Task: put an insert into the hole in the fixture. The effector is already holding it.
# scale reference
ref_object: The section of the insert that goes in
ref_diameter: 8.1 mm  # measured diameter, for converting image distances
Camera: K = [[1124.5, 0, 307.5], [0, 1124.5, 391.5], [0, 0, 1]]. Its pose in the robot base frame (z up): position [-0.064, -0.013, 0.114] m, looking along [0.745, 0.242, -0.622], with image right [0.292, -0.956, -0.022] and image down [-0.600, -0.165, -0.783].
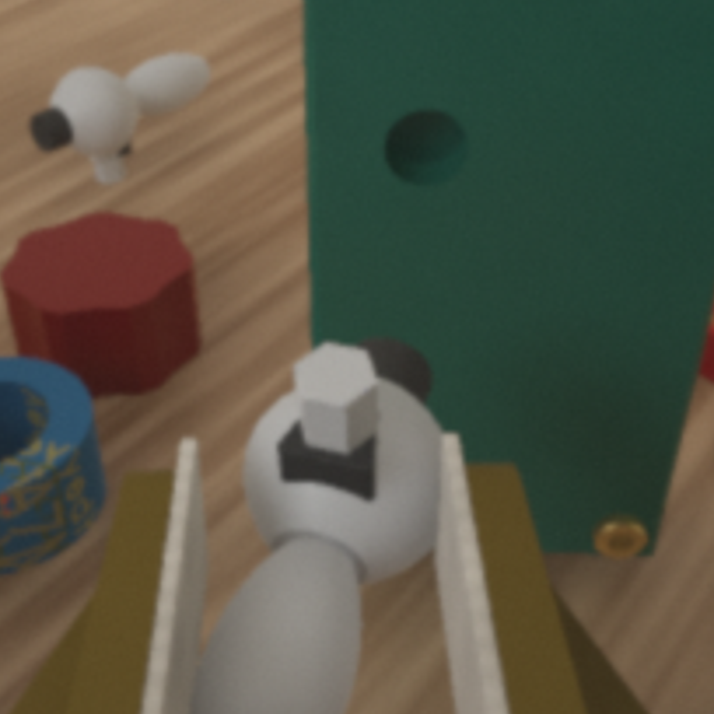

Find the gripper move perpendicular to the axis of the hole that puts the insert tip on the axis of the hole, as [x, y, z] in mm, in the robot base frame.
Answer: [0.6, -2.8, 11.1]

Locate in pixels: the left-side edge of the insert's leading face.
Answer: x=351, y=359

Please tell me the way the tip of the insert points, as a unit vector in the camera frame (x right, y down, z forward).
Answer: [0.31, -0.73, 0.61]

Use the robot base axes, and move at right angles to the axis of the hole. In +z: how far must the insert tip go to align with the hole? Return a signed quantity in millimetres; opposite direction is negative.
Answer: 11.1

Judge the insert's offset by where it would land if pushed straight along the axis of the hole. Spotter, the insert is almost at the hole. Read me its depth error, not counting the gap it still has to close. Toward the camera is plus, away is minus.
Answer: -11.1 mm

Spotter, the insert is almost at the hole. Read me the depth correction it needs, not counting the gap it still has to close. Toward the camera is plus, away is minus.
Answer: +11.1 mm

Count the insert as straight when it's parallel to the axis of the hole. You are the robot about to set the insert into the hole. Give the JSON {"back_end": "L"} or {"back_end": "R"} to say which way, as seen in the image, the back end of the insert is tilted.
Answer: {"back_end": "L"}

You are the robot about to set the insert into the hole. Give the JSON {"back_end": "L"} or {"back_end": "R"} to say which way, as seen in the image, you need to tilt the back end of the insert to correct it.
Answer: {"back_end": "R"}

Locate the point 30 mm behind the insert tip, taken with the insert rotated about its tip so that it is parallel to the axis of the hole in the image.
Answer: x=384, y=621

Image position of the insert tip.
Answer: x=391, y=367

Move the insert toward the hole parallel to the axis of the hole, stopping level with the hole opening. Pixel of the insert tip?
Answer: x=394, y=243

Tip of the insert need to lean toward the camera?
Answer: No

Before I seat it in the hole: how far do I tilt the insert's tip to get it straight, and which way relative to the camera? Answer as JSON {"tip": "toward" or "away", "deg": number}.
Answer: {"tip": "away", "deg": 11}

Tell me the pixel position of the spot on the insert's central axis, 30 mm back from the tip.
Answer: x=285, y=649

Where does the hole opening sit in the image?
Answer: x=425, y=148
